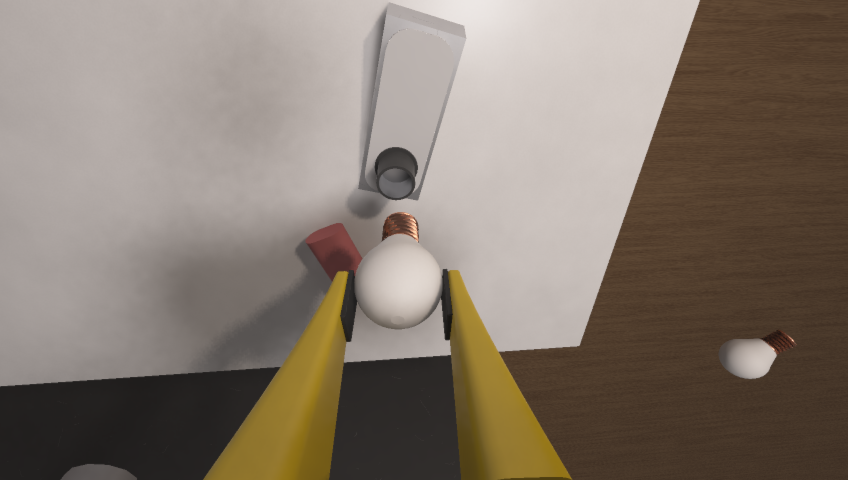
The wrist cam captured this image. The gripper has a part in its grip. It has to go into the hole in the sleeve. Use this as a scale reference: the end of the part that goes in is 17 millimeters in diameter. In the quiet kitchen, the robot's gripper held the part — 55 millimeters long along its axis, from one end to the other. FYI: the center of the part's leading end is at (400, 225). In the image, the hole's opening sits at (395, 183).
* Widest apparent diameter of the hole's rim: 34 px
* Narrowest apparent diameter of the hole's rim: 29 px
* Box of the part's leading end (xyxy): [384, 212, 416, 237]
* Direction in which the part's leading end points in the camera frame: [-0.03, -0.65, 0.76]
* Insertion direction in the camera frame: [-0.05, -0.64, 0.77]
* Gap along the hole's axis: 32.5 mm
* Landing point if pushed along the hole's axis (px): (401, 189)
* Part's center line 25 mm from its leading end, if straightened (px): (400, 261)

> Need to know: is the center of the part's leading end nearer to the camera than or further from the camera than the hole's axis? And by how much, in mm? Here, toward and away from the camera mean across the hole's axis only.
3.6 mm further

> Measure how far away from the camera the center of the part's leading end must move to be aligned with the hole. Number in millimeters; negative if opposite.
-3.6

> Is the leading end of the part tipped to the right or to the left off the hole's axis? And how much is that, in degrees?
0.9 degrees right

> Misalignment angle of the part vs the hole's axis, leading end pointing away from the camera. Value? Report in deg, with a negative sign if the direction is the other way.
-0.8

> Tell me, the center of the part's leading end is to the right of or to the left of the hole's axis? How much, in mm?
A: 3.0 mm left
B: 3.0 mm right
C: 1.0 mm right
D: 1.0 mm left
B

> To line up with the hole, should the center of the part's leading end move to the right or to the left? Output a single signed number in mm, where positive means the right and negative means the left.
-3.0
